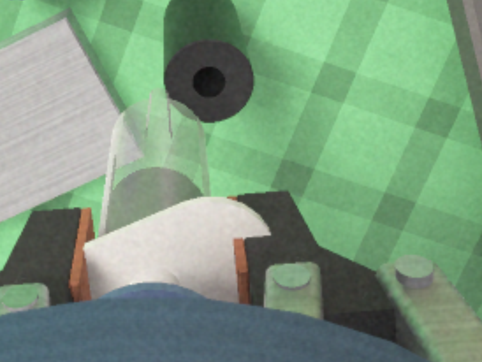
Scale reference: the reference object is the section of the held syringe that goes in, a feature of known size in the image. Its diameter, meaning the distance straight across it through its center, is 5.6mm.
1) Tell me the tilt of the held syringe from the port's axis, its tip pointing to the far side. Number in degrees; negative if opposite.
0

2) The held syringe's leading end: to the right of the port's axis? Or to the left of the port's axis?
left

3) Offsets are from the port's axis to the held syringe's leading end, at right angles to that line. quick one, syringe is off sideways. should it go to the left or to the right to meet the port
to the right
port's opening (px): (208, 82)
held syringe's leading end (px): (159, 96)
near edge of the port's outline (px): (208, 66)
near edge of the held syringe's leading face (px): (158, 87)
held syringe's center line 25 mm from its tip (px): (158, 150)
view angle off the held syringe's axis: 24°
